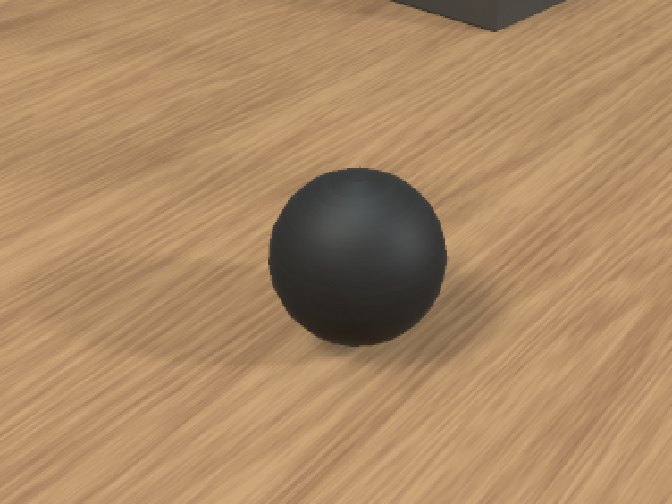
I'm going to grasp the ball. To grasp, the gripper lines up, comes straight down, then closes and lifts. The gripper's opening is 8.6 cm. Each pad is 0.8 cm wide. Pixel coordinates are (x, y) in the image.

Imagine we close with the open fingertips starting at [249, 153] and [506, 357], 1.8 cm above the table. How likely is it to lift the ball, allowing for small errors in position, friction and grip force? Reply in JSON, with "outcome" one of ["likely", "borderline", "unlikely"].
{"outcome": "likely"}
